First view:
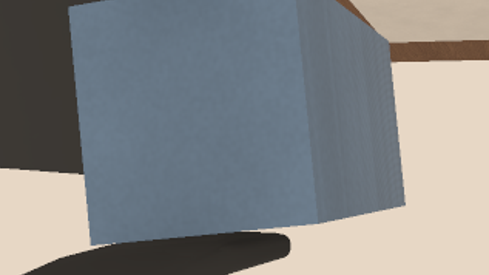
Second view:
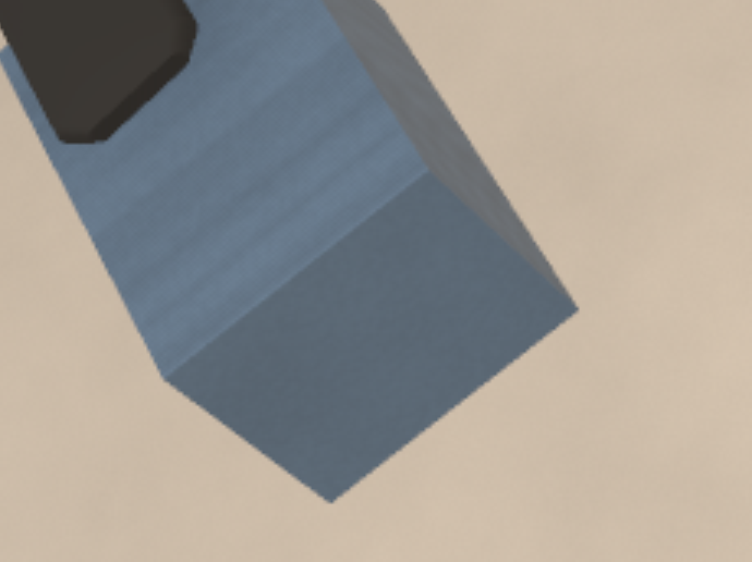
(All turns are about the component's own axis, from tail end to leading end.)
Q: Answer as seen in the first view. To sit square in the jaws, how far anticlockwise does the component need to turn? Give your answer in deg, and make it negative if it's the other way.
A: -6
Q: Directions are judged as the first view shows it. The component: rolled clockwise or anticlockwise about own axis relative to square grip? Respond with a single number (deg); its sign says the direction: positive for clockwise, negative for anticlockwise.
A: -6
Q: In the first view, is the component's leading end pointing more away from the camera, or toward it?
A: Away
